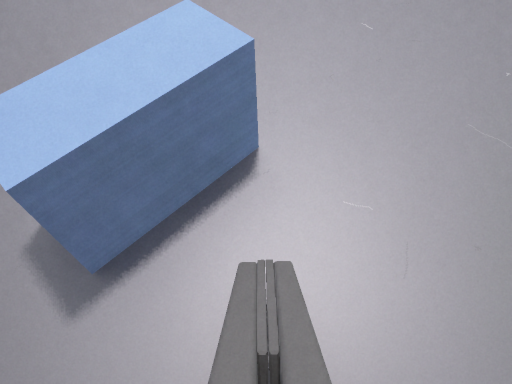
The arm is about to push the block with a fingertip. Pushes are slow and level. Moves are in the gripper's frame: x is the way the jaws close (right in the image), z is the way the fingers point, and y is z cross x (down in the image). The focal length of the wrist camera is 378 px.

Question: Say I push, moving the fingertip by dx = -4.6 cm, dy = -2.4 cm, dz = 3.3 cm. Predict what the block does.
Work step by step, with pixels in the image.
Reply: The push goes from (265, 277) to (127, 167).
In the image, it goes mostly left.
The center of mass is at (139, 135). Projected to the push's height, it's at (149, 157).
The push's line passes below the center of mass.
Pushing left, below the center of mass, turns it clockwise.
Answer: It slides, and turns clockwise by about 30° (seen from above).

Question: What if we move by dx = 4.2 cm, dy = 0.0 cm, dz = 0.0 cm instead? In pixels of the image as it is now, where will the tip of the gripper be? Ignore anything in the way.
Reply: (416, 273)

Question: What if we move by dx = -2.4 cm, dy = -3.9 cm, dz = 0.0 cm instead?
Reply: (162, 144)

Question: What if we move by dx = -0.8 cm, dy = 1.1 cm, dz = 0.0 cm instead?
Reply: (239, 311)
